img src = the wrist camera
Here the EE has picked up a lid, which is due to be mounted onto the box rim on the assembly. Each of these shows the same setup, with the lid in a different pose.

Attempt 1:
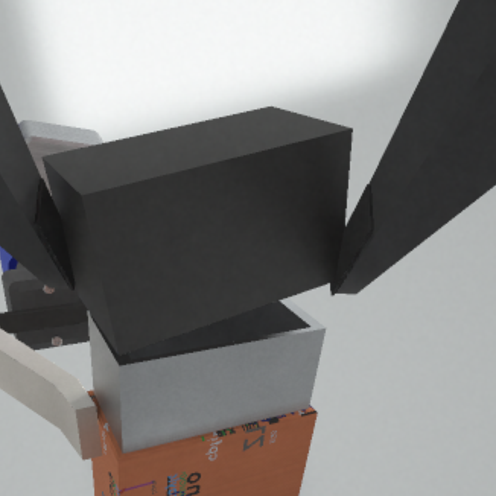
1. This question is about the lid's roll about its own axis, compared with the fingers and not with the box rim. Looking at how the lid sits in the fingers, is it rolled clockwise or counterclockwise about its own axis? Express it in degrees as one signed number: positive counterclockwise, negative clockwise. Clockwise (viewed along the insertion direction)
27
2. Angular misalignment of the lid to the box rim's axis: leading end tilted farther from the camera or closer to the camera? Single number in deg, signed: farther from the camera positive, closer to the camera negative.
4
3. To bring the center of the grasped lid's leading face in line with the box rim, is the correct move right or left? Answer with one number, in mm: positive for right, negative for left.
0.4
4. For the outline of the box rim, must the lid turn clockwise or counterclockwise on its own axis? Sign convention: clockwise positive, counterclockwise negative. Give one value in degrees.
2
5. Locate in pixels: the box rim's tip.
(206, 319)

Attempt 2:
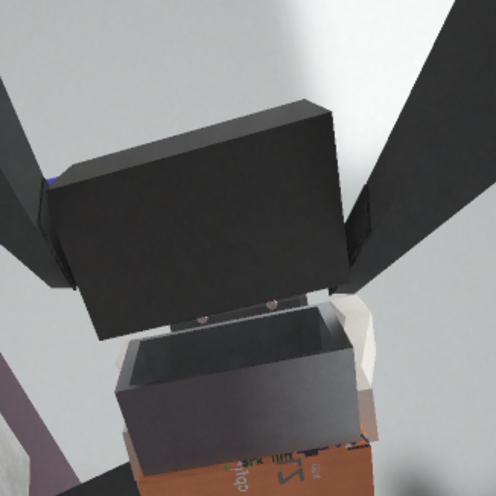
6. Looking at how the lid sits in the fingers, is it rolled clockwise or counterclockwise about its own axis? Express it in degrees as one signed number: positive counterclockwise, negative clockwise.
0
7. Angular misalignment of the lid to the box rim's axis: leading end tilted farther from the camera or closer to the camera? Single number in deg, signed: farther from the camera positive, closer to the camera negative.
2
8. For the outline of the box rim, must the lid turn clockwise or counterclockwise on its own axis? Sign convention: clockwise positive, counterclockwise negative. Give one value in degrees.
0
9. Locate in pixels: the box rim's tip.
(228, 343)

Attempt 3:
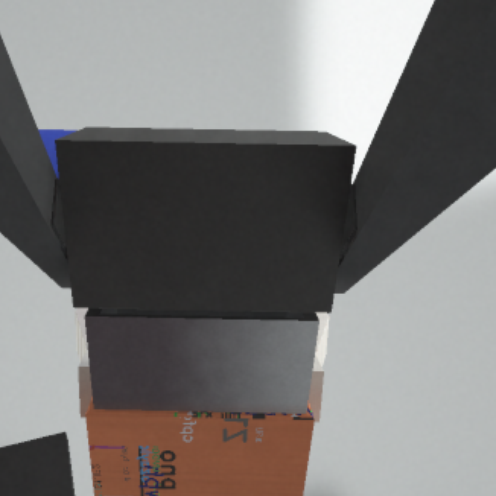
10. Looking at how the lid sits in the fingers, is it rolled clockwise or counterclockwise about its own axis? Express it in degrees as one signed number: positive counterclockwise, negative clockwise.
0
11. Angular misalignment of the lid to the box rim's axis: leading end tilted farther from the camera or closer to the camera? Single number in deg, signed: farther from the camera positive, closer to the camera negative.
0
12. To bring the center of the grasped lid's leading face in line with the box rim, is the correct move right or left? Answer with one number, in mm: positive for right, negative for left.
0.0
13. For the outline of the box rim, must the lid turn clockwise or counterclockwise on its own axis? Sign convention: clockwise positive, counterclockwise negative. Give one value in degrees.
0
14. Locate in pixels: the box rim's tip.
(202, 297)

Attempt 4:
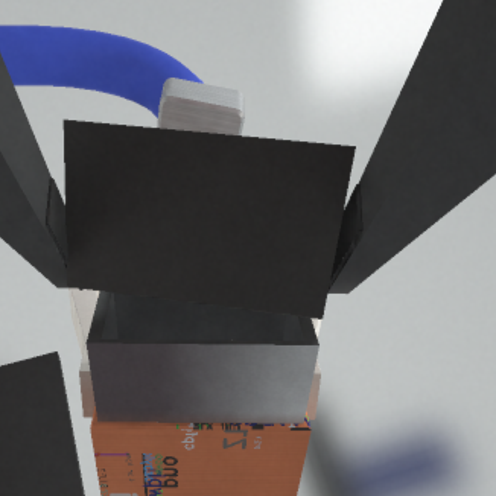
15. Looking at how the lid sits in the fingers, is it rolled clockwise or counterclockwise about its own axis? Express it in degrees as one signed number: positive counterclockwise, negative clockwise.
-9
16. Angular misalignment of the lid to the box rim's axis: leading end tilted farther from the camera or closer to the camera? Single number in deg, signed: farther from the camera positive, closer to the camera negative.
-15
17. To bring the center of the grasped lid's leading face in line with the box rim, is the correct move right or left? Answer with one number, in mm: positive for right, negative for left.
0.2
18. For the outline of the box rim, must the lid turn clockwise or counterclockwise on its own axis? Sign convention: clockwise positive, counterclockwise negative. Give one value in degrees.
-10
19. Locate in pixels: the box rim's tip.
(202, 312)

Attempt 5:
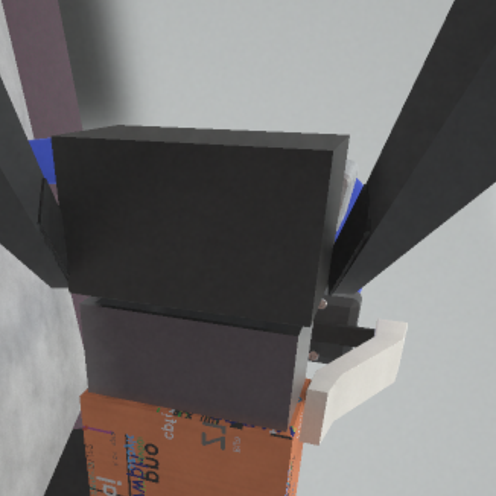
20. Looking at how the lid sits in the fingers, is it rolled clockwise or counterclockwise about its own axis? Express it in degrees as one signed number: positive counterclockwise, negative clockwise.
-18
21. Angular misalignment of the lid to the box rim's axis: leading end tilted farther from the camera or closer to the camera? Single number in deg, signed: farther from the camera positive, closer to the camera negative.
0
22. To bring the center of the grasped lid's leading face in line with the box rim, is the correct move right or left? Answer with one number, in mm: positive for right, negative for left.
-0.5
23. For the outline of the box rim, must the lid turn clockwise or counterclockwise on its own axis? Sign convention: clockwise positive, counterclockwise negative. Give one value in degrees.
0
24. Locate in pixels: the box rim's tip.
(201, 299)

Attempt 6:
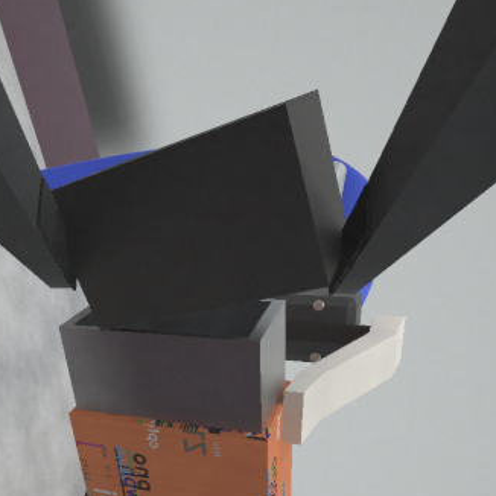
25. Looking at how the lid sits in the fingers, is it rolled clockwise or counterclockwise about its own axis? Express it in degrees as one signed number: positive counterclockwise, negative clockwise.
-21
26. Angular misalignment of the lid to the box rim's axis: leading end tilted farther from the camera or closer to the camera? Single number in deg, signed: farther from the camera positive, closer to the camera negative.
-3
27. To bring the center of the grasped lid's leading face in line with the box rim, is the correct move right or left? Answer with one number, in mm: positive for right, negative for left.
-12.7
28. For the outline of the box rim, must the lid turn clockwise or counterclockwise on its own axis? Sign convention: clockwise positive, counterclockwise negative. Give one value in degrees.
-1
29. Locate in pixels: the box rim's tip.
(173, 313)

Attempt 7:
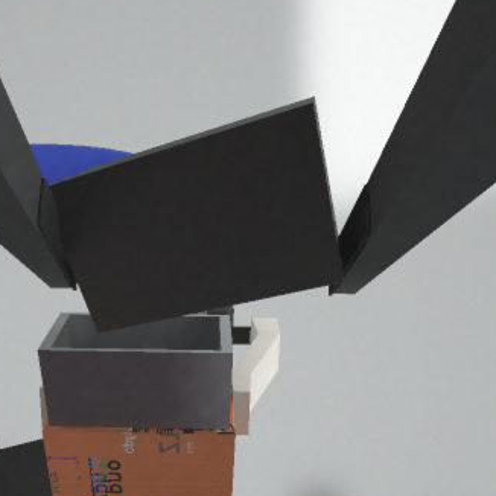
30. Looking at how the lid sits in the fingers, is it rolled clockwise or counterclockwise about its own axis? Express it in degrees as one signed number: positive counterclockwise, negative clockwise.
-11
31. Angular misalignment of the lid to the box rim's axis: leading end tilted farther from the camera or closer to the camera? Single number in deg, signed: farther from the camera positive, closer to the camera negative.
-4
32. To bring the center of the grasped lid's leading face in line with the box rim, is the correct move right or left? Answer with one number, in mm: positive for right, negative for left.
-21.1
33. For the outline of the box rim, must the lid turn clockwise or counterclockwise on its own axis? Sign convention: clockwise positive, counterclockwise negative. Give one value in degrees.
-10
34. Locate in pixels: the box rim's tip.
(140, 331)

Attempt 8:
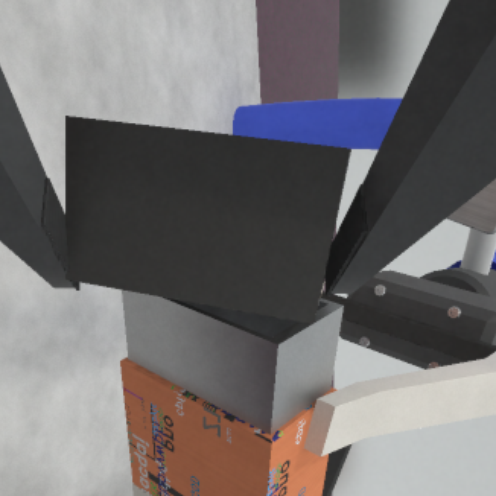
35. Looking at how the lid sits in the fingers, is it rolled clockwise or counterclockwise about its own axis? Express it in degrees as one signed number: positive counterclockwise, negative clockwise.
-14
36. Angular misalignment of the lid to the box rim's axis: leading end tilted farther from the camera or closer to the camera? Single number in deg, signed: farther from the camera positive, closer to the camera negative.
-9
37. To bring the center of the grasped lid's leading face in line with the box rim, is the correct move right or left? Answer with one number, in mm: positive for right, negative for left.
6.0
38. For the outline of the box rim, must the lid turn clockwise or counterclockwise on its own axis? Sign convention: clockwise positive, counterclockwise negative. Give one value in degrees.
28
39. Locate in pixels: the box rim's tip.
(226, 292)
